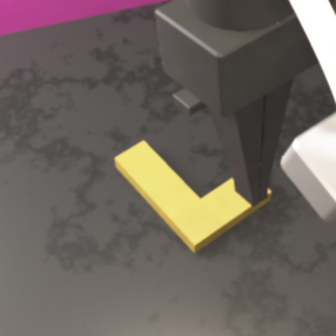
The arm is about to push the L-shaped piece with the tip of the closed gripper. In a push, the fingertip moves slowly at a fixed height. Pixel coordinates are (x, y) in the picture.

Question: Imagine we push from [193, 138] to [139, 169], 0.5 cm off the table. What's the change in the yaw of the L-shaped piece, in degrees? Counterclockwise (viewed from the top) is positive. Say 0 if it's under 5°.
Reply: 21
